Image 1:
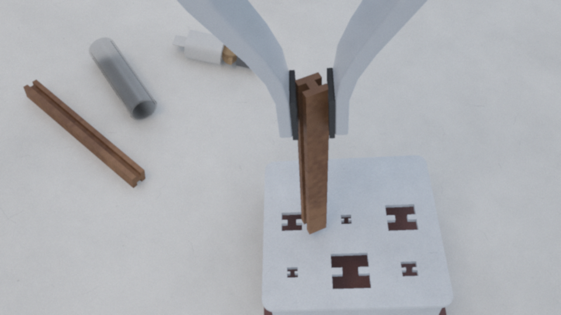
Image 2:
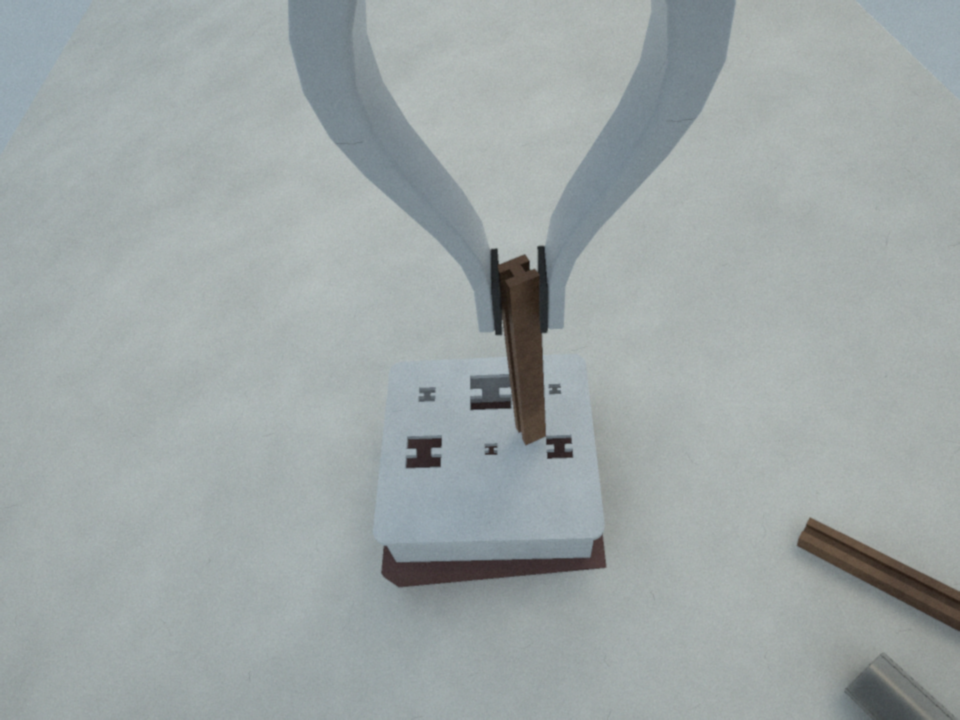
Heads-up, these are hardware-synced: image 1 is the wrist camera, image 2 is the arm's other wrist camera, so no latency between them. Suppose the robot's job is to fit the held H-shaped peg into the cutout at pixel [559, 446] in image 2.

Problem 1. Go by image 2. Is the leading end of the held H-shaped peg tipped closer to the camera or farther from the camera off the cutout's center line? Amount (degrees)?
1° farther
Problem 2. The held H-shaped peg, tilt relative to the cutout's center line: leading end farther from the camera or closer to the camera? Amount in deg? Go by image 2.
1° farther
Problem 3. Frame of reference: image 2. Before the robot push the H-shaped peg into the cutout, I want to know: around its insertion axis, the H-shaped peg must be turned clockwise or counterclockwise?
Clockwise
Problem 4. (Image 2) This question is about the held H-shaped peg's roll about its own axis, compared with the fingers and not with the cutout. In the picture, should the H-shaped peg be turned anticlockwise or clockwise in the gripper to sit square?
clockwise
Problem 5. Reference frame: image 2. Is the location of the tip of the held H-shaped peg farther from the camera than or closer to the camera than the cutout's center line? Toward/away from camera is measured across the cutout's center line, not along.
Farther
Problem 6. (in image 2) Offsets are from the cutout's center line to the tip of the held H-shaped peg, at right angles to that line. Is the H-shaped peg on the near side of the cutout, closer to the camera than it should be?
No
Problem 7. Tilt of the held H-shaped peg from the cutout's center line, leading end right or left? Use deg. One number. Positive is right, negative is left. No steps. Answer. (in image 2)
1
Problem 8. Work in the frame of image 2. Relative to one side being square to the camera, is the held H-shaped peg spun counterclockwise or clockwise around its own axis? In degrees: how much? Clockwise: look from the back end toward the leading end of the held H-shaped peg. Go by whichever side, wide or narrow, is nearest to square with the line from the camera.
22° counterclockwise
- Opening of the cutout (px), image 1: (291, 221)
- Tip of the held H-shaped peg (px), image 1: (313, 223)
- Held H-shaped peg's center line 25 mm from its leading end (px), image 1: (313, 192)
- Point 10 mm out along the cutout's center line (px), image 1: (290, 210)
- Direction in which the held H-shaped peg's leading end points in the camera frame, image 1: [0.06, 0.60, 0.80]
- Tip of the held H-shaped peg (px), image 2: (530, 431)
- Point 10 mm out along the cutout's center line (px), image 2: (560, 433)
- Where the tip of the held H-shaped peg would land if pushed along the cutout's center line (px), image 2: (530, 437)
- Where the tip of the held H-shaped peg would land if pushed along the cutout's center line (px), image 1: (314, 228)
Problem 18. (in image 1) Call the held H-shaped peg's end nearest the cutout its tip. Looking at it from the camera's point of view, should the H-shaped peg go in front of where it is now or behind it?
behind
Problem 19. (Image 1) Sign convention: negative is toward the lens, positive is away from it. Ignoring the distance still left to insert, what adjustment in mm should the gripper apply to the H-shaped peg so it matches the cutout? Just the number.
4.6
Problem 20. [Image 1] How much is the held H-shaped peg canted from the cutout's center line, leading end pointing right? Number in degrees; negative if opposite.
-1
